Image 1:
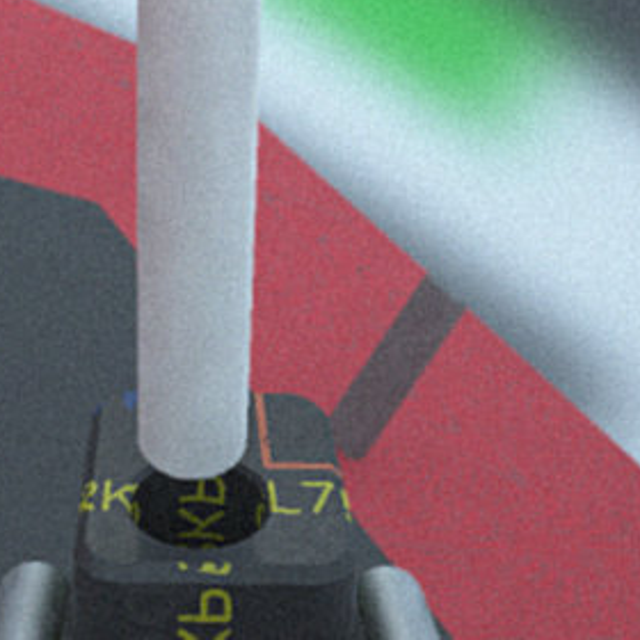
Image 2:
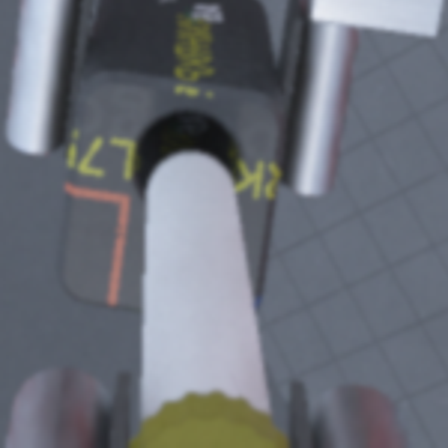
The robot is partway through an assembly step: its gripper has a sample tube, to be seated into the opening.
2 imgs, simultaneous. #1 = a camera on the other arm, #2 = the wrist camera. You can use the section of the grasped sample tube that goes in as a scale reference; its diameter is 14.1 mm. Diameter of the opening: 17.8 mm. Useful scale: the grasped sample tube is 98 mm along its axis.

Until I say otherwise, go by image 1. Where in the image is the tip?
[192, 444]
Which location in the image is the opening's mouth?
[198, 498]
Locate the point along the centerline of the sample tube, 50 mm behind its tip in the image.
[197, 94]
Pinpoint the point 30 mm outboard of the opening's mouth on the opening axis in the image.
[201, 283]
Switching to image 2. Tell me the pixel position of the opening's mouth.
[187, 165]
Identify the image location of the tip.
[191, 196]
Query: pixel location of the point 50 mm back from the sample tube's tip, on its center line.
[199, 316]
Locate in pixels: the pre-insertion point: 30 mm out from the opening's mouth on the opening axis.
[187, 252]
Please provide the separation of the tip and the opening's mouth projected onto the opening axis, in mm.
6.4 mm
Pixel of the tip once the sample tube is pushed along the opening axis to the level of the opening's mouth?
[191, 179]
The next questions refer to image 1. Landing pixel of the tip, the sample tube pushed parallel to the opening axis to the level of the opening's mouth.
[191, 487]
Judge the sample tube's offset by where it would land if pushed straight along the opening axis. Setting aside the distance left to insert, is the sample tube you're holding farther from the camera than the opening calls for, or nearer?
Farther
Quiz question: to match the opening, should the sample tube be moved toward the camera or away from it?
Toward it
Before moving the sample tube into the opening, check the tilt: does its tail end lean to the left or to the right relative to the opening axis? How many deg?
0°
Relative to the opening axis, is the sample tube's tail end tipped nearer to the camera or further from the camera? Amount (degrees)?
nearer, 8°
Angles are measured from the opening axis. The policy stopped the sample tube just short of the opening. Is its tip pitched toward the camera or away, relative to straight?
Its tip is pitched away from the camera.
